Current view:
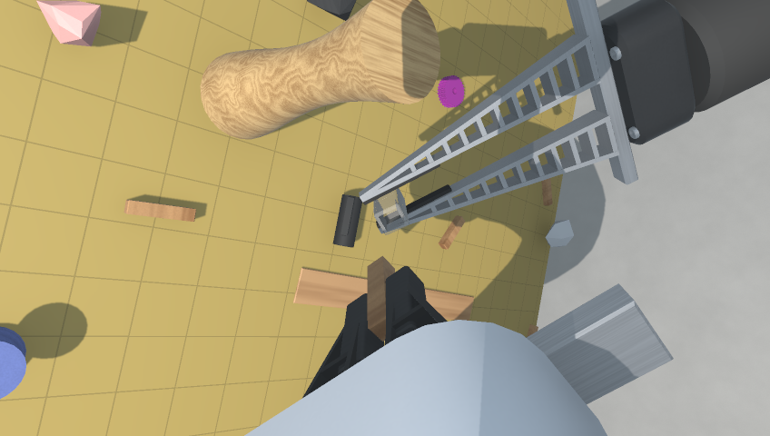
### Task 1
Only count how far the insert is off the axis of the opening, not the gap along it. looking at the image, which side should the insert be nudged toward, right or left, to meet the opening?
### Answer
right
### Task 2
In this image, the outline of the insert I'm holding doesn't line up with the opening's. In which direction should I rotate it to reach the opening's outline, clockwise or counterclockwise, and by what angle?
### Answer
Clockwise, 11.8°.
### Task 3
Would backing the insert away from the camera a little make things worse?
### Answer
Yes
